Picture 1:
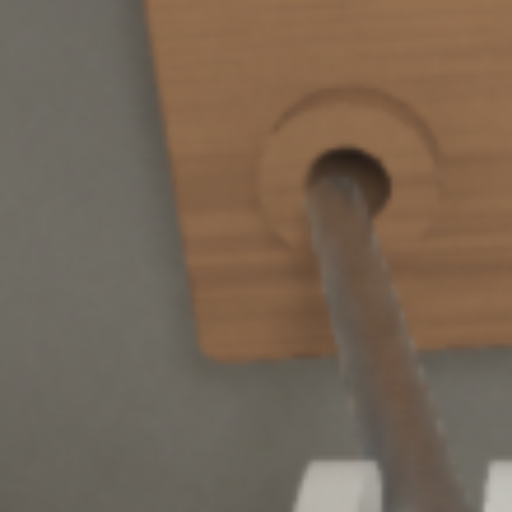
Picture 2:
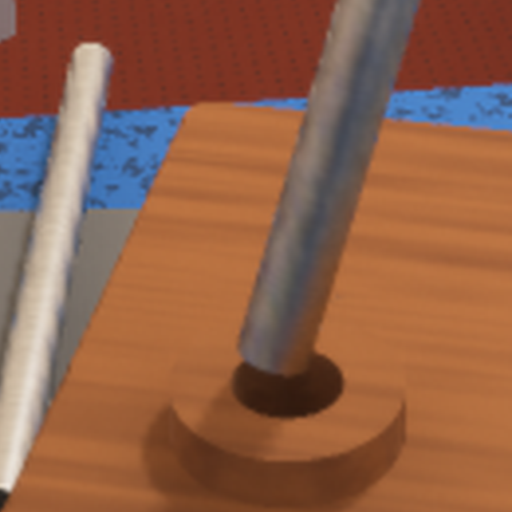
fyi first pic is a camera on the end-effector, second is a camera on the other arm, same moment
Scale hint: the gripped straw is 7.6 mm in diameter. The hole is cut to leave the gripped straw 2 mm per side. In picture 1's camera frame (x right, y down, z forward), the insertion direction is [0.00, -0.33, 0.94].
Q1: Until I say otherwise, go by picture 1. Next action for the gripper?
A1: Tilt the gripped straw's rear end 8° to the left and 15° further from the camera, pivoting on its leading end. Then slide it straight in.
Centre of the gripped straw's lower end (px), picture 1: (334, 203)
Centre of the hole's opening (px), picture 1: (348, 186)
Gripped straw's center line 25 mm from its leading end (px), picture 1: (349, 255)
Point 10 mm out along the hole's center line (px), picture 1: (337, 220)
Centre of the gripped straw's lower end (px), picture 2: (272, 354)
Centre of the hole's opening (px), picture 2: (287, 382)
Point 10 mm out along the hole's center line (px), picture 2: (287, 300)
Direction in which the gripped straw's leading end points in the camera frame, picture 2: [-0.26, 0.93, 0.26]
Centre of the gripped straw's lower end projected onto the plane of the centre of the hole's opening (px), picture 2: (273, 384)
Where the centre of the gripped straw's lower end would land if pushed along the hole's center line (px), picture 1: (338, 190)
